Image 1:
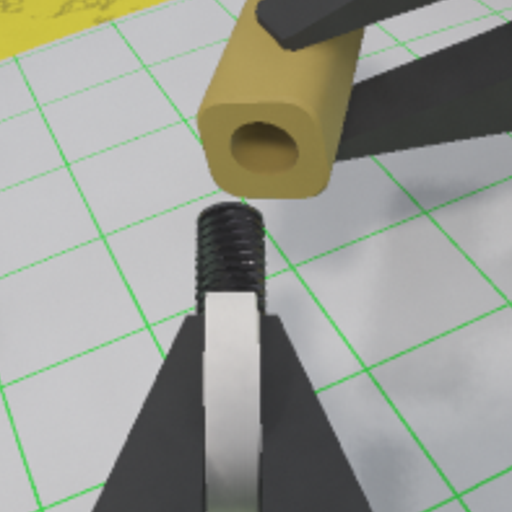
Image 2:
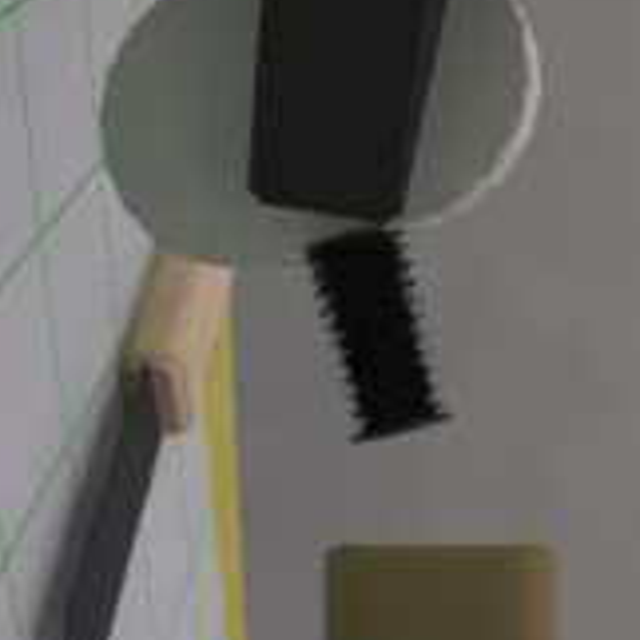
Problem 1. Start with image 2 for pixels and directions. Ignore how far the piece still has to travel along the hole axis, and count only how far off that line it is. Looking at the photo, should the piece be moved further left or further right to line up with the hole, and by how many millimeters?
Further right, 4.0 mm

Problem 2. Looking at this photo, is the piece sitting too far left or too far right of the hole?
It's sitting too far left.

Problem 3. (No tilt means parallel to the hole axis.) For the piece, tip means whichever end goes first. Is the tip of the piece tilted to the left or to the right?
The tip is tilted to the right.

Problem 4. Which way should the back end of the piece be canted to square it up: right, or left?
It should be canted right.

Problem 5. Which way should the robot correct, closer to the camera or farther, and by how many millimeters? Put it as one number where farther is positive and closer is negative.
-3.4 mm

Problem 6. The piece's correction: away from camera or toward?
Toward the camera.

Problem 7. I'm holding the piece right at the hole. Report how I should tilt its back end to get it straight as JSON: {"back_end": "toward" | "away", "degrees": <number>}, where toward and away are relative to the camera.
{"back_end": "away", "degrees": 10.6}

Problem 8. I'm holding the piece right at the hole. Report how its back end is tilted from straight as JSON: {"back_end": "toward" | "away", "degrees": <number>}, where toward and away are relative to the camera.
{"back_end": "toward", "degrees": 10.6}

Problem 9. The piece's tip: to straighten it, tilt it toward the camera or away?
Toward, by 10.6°.
